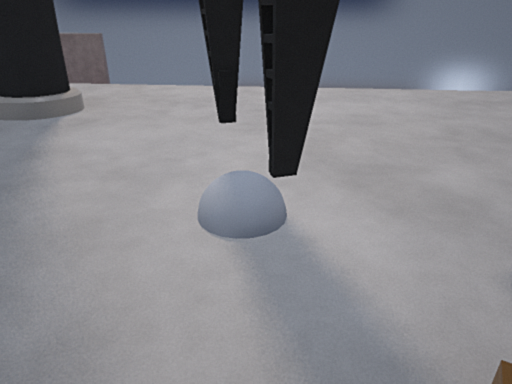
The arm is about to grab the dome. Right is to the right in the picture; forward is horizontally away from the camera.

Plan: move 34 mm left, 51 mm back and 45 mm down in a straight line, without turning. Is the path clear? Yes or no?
No
